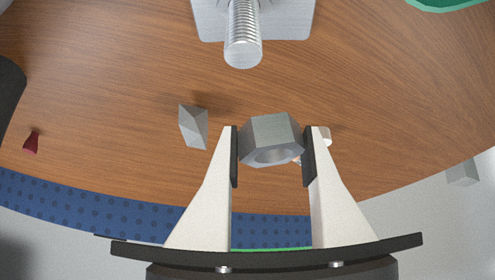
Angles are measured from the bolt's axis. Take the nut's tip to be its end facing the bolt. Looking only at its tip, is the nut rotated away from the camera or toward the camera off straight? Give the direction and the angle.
Toward the camera, 3°
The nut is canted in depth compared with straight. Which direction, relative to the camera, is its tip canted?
Toward the camera
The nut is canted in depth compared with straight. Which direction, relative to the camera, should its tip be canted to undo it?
Away from the camera
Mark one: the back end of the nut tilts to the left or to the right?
right
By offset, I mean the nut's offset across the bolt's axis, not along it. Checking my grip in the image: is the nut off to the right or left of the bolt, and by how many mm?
Right, 9.6 mm
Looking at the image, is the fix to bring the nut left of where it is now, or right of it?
The fix is to bring it left.
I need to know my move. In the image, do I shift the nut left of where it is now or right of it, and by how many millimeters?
Left of it, 9.6 mm
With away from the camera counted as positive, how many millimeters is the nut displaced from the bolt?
27.2 mm
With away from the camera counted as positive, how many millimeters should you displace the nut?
-27.2 mm
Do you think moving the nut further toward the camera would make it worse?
No
